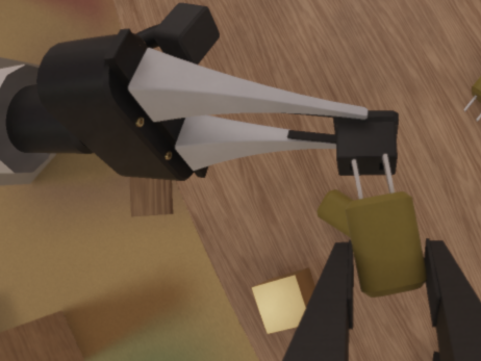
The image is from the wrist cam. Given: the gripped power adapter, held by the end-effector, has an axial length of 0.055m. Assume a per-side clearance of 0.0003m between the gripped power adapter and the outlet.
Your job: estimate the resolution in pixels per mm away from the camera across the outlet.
1.1

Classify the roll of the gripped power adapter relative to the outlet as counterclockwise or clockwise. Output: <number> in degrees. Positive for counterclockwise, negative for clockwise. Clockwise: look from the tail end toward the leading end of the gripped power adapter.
0

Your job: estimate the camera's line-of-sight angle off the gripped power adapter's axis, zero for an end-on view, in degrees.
81 deg

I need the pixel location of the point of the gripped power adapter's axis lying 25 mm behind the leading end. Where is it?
(380, 217)

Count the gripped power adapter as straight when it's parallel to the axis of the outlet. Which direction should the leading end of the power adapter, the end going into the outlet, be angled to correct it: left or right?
right

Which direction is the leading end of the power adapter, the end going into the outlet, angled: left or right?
left

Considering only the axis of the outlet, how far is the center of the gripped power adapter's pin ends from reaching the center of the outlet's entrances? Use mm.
2.2 mm

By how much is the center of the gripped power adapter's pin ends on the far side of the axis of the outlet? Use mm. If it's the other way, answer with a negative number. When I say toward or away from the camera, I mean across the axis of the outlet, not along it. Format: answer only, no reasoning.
-12.0

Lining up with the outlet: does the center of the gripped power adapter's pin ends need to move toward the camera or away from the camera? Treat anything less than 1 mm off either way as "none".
Away

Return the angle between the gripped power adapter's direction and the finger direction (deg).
55 deg

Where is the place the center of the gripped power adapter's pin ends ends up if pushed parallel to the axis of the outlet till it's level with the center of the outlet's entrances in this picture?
(368, 153)

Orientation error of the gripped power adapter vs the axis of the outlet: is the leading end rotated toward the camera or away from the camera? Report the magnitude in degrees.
Toward, 20 deg

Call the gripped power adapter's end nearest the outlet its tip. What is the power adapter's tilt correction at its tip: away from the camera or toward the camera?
The tip needs 20° away from the camera.

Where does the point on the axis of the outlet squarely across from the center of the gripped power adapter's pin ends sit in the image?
(367, 171)
